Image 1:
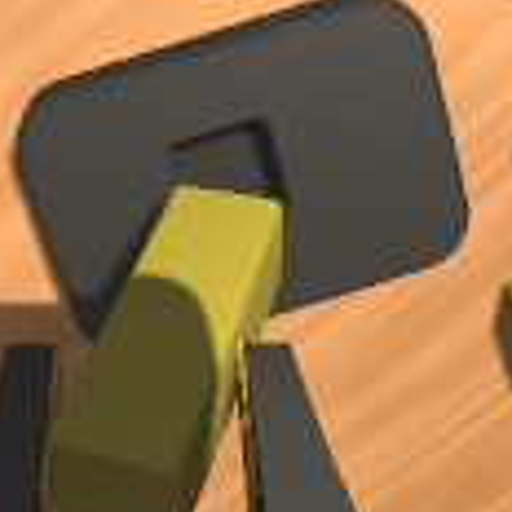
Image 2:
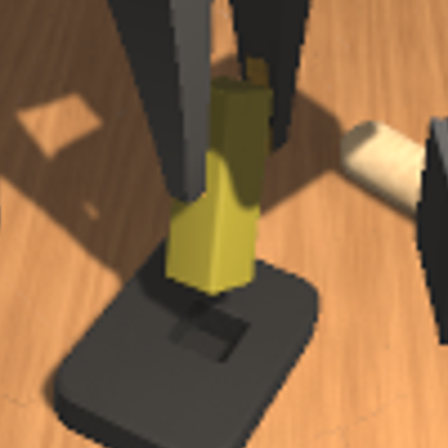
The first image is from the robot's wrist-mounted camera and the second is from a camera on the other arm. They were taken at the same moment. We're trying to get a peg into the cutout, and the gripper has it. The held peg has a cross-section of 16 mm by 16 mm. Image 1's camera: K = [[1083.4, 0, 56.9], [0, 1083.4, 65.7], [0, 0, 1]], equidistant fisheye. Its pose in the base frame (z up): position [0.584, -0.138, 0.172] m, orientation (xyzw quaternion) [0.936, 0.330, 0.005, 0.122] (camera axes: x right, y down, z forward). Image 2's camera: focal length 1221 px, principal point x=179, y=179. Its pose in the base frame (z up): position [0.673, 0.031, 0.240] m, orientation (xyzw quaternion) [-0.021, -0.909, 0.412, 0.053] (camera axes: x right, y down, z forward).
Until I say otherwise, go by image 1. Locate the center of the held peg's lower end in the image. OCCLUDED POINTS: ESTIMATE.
x=228, y=233
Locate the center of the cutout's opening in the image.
x=229, y=179
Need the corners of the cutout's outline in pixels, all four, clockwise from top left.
x=165, y=147, x=265, y=116, x=292, y=210, x=194, y=240
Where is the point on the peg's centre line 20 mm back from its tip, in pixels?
x=188, y=328
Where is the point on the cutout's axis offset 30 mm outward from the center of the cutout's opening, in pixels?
x=248, y=256
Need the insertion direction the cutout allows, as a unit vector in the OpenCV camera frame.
[0.07, -0.23, 0.97]
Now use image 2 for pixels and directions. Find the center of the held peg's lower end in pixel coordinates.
x=208, y=280
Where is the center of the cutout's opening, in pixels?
x=208, y=329
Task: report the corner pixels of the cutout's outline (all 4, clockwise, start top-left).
x=194, y=297, x=251, y=322, x=222, y=364, x=164, y=337
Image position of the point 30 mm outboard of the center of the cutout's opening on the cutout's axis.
x=220, y=244
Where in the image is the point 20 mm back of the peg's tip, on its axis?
x=216, y=201
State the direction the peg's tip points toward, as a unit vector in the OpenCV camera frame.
[-0.09, 0.96, 0.25]
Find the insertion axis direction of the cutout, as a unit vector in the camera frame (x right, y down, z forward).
[-0.08, 0.75, 0.65]
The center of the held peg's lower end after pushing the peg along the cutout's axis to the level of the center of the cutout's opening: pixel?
x=202, y=320
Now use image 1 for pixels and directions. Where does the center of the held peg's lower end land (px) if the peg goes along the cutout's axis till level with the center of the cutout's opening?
x=221, y=198
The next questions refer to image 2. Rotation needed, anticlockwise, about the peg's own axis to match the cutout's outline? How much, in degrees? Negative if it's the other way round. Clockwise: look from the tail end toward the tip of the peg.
17
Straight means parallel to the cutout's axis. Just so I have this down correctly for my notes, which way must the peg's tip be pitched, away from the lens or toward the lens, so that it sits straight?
Away
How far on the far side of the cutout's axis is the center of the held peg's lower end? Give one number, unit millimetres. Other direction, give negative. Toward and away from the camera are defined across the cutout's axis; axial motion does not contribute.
2.9
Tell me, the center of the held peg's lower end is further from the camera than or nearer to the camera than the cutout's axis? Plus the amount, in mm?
2.9 mm further
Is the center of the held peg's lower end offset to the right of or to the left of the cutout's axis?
left
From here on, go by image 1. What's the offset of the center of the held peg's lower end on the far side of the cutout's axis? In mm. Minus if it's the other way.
2.7
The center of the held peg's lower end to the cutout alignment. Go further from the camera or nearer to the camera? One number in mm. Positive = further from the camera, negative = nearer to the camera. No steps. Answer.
-2.7
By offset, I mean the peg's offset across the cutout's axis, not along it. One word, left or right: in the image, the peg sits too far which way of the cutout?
left
